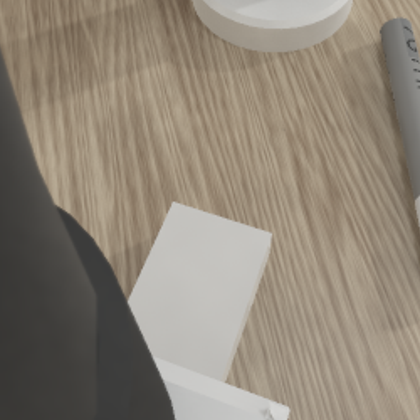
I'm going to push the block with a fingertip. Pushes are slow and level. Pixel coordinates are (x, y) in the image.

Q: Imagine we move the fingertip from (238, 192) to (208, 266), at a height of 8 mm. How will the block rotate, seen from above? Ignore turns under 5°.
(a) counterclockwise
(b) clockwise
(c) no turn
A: c

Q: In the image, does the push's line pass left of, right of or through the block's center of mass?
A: Through it

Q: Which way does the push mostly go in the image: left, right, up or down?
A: down
